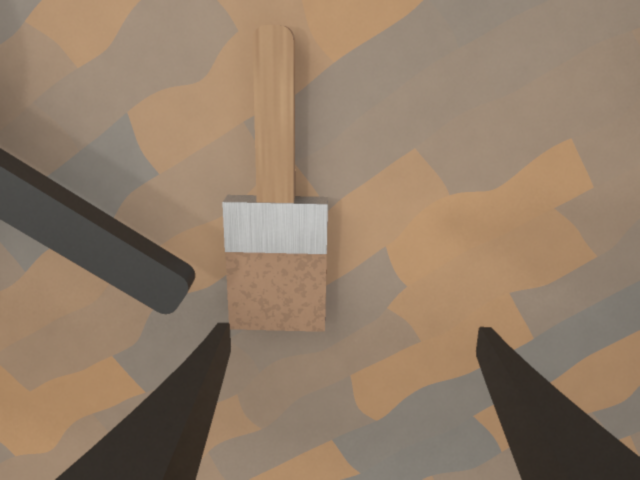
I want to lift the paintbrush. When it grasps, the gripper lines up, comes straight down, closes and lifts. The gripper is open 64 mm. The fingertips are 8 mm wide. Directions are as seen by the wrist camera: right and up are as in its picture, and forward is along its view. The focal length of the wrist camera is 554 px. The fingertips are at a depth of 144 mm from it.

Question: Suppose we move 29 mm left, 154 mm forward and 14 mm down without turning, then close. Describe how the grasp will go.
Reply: It's held firmly, and lifts cleanly.

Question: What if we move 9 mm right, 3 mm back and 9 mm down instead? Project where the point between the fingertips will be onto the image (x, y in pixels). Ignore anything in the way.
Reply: (389, 373)
